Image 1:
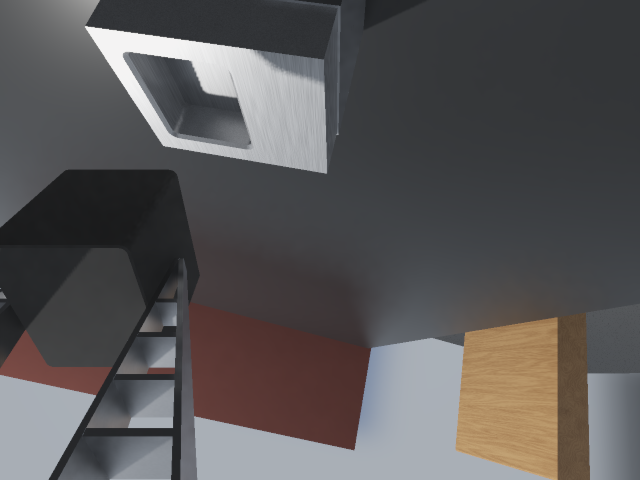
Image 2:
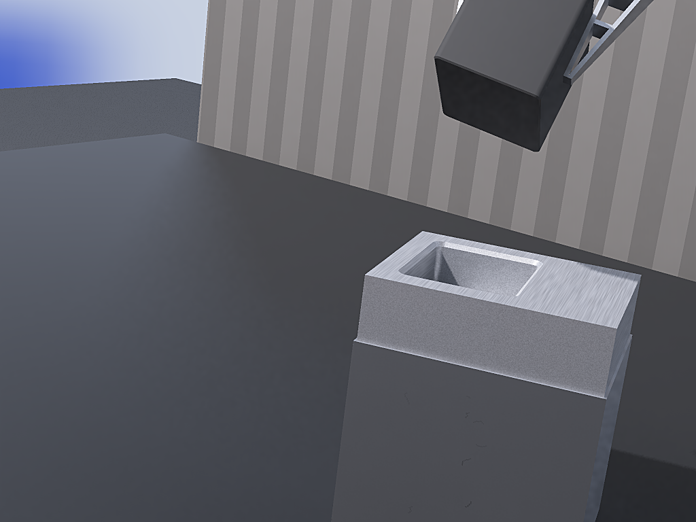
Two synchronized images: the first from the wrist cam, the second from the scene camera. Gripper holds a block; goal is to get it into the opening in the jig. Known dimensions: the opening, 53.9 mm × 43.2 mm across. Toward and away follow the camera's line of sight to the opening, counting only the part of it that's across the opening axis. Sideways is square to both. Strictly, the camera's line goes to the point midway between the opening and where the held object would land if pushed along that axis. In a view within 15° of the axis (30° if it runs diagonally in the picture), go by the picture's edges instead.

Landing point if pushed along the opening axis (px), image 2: [464, 265]
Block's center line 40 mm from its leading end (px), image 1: [93, 297]
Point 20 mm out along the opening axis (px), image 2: [480, 217]
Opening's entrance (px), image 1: [195, 106]
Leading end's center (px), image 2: [488, 107]
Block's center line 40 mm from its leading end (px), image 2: [532, 19]
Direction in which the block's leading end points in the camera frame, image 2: [-0.45, 0.87, -0.20]
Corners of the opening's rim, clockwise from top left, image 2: [401, 272], [438, 241], [540, 262], [512, 296]
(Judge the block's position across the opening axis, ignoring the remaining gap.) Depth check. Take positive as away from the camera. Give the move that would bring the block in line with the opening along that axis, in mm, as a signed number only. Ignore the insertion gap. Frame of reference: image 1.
-1.9
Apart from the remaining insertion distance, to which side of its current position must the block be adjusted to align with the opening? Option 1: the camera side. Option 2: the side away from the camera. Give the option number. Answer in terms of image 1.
1
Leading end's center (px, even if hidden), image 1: [137, 228]
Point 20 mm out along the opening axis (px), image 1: [180, 142]
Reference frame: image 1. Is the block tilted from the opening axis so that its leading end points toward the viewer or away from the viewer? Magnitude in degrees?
Away, 34°
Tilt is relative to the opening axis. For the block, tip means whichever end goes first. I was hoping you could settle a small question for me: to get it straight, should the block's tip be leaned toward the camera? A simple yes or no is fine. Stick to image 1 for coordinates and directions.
Yes
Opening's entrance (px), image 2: [473, 267]
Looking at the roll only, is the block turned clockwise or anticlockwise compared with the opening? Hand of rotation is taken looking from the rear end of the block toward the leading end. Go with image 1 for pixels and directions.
Anticlockwise
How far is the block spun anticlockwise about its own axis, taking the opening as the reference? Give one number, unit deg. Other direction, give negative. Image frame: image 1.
2
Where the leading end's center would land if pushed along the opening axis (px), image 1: [188, 106]
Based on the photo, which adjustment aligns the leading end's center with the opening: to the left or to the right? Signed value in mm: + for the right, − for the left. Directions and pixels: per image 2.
3.4
